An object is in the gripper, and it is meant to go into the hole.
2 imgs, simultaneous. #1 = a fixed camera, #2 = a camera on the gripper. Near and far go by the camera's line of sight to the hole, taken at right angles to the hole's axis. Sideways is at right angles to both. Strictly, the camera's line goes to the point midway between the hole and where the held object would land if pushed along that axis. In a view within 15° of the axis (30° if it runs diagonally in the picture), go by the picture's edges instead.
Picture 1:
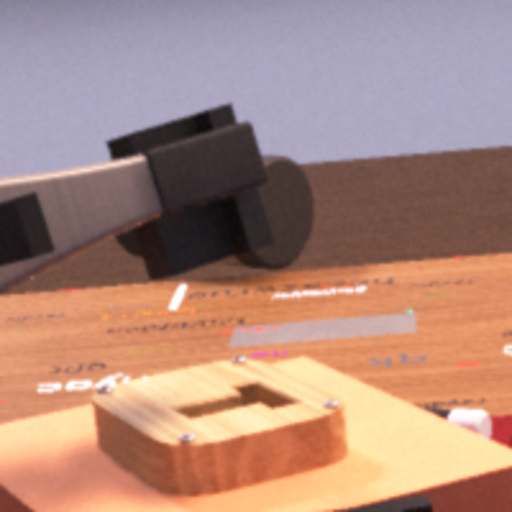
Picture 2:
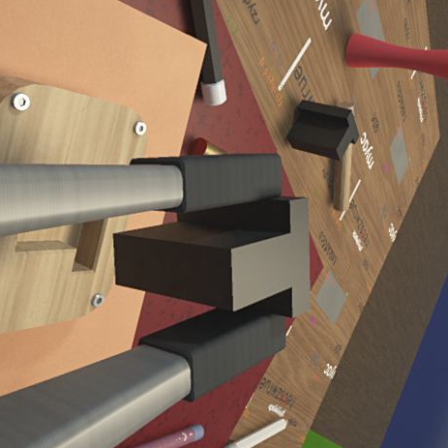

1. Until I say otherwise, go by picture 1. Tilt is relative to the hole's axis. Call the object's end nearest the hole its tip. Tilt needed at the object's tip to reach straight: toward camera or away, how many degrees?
Away, 9°

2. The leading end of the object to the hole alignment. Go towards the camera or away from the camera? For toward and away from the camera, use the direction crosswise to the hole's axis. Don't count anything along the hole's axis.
Towards

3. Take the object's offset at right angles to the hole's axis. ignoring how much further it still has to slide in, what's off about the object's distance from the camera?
it's too far

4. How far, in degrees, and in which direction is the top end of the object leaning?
11° to the left

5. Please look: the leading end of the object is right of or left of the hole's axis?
Left

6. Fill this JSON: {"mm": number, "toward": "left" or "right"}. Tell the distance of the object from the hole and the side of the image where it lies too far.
{"mm": 2.4, "toward": "left"}

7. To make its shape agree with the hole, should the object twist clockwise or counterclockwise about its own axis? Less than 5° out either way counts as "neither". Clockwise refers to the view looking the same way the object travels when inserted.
Clockwise
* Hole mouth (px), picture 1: (230, 401)
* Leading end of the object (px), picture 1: (205, 263)
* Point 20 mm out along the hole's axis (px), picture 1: (221, 324)
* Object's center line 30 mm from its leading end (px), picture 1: (168, 147)
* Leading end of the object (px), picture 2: (159, 248)
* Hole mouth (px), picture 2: (65, 229)
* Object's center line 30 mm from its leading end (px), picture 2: (252, 262)
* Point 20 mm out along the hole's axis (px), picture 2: (114, 252)
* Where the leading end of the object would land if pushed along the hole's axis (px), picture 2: (69, 210)
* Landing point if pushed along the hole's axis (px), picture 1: (220, 396)

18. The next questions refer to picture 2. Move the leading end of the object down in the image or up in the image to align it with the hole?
Down

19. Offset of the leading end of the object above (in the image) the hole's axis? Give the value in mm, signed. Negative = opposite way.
5.3
